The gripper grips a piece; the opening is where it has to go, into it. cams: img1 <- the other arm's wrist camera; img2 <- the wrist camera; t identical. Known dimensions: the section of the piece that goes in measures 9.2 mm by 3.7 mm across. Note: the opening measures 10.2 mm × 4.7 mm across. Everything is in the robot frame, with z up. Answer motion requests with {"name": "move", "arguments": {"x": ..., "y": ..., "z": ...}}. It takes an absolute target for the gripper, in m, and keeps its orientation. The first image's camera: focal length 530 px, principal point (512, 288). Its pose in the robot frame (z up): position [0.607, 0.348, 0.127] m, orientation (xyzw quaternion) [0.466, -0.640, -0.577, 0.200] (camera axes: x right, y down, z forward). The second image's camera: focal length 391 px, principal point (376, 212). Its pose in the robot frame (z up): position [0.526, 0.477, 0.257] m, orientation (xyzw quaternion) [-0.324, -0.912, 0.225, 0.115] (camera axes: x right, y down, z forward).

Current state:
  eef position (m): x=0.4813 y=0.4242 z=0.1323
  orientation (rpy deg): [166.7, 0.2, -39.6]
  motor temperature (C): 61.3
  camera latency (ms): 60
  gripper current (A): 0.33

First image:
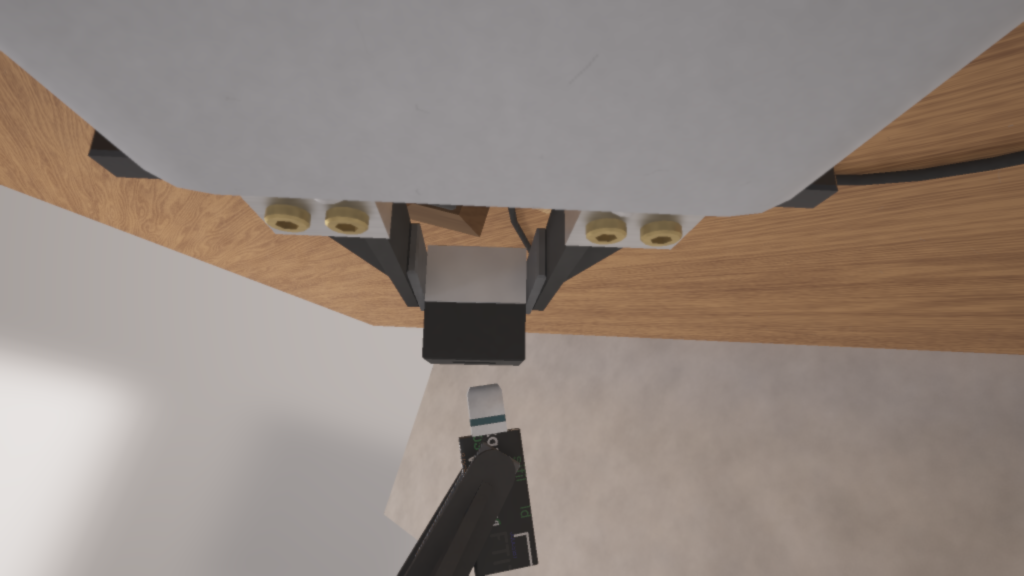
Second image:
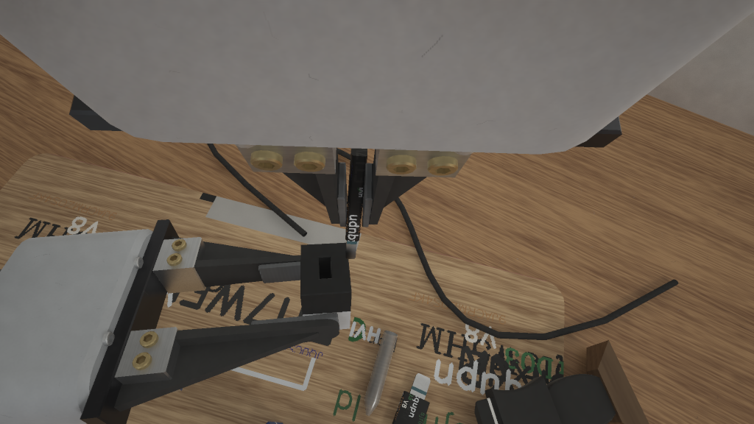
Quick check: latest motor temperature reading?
61.3 C
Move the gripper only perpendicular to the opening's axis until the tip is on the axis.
{"name": "move", "arguments": {"x": 0.4907, "y": 0.4205, "z": 0.1333}}
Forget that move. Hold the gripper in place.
{"name": "move", "arguments": {"x": 0.4813, "y": 0.4242, "z": 0.1323}}
